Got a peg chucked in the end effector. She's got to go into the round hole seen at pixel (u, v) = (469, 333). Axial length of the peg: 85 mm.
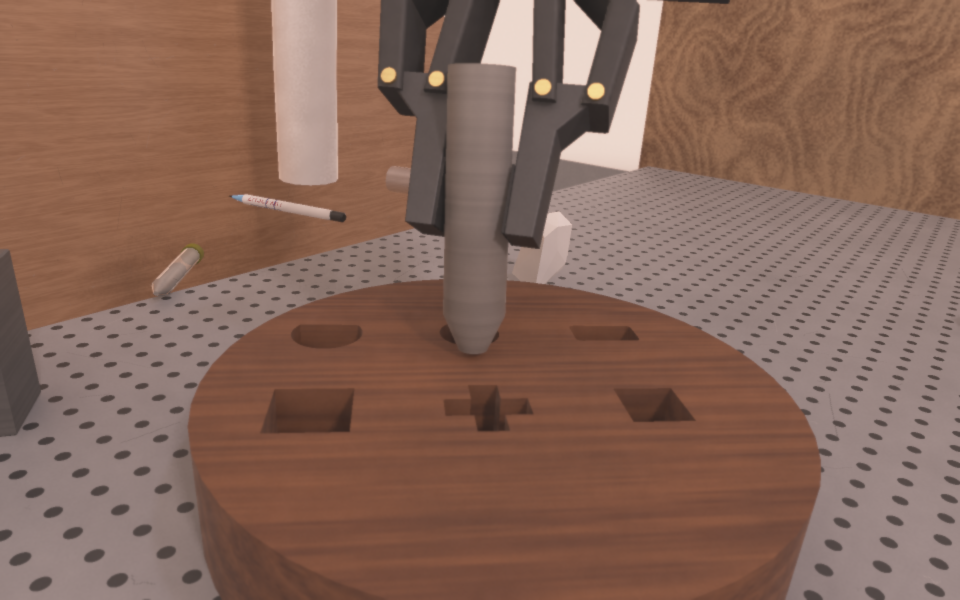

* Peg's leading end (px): (472, 349)
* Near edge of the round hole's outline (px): (468, 346)
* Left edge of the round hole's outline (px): (439, 331)
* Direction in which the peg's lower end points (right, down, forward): [-0.03, 0.97, 0.26]
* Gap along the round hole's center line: 2.5 mm
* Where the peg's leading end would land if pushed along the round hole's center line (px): (472, 356)
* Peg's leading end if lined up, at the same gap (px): (469, 326)
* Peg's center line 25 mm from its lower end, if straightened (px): (477, 275)

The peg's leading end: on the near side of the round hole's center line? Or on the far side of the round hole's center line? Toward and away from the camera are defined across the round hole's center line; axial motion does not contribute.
Near side

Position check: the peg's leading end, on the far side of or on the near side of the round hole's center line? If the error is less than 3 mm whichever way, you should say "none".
Near side

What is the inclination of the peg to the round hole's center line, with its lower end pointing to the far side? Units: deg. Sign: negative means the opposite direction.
-7

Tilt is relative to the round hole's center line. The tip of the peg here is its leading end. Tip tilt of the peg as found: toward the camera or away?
As found, the tip is tilted 7° toward the camera.
